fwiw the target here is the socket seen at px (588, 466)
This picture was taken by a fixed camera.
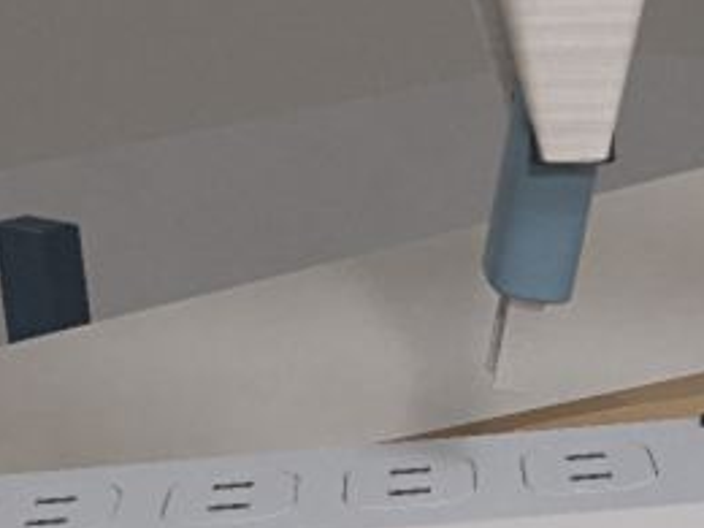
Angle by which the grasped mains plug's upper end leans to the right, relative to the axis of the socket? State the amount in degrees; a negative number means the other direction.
15
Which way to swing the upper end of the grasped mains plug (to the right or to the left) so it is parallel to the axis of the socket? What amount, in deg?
15 degrees left
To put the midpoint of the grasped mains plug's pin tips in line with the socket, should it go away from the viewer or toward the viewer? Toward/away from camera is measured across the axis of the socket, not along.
toward
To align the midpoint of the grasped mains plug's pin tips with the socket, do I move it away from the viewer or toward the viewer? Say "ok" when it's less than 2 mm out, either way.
toward
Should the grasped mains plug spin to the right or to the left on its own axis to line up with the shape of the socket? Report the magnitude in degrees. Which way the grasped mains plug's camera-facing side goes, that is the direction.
3 degrees left
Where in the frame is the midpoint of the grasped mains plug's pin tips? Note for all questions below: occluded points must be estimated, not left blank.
(505, 382)
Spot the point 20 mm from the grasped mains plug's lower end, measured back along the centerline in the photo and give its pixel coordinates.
(526, 278)
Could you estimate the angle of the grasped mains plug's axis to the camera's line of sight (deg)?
75
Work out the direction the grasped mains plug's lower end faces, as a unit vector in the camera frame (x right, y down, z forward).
[-0.19, 0.94, 0.28]
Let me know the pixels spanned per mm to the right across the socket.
5.4
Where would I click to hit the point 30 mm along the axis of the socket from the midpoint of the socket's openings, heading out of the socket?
(577, 308)
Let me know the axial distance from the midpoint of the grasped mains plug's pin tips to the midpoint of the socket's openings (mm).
16.2
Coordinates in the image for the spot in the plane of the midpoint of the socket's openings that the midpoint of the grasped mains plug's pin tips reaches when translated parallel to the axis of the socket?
(511, 466)
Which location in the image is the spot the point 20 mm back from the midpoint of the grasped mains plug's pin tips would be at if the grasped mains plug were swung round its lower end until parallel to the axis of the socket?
(497, 276)
